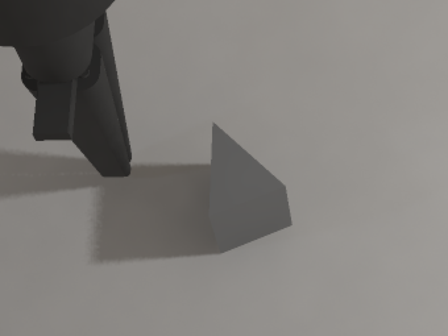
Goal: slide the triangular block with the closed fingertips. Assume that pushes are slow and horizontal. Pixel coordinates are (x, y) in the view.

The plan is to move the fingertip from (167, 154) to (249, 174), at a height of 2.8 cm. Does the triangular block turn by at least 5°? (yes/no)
yes
